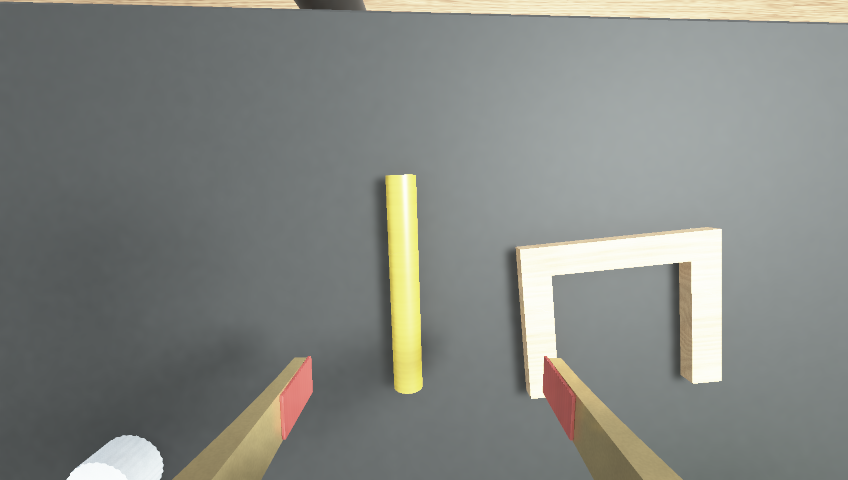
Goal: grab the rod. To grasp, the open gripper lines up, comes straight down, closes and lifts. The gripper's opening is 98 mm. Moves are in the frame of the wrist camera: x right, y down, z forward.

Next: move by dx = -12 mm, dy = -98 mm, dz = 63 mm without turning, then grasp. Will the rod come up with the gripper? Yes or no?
Yes

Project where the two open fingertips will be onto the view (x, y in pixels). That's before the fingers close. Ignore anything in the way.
(324, 171) and (489, 170)

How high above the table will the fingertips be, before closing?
5 mm
